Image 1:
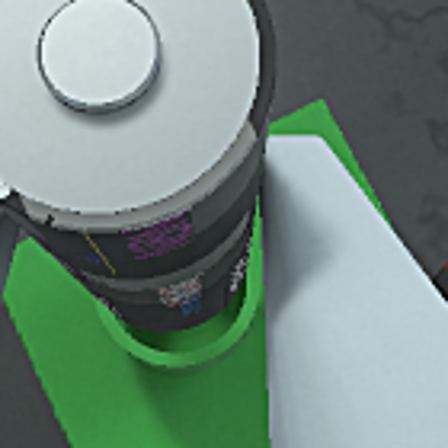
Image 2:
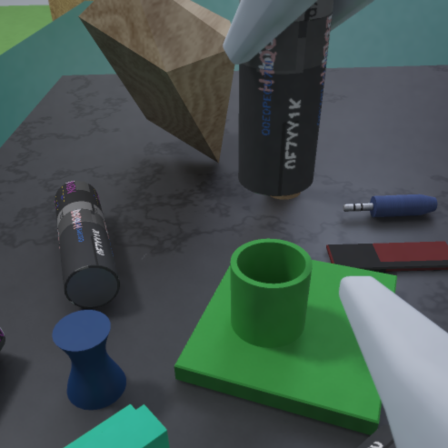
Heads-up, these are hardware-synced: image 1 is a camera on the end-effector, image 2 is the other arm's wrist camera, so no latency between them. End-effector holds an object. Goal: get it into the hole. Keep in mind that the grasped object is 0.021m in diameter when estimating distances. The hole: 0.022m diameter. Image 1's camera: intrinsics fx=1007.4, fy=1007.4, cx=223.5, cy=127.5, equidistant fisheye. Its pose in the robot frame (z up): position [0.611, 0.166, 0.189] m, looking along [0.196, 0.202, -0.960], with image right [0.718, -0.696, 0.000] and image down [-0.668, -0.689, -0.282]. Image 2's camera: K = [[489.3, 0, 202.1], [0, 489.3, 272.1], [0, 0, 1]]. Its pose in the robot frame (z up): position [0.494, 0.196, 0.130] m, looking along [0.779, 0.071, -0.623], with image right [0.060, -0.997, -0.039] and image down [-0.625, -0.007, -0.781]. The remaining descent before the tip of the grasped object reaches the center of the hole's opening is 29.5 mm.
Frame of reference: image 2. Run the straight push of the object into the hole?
Yes. It's lined up and straight, so push it straight in.
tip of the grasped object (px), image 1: (166, 249)
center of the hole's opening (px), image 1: (176, 282)
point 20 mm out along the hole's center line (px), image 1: (169, 263)
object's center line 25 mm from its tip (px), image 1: (152, 210)
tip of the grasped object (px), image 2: (275, 178)
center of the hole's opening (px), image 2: (271, 261)
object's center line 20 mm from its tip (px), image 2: (279, 108)
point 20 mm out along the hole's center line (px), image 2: (274, 207)
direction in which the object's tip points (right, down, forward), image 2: [0.04, 0.78, 0.62]
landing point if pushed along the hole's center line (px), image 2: (270, 261)
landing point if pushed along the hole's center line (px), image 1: (176, 280)
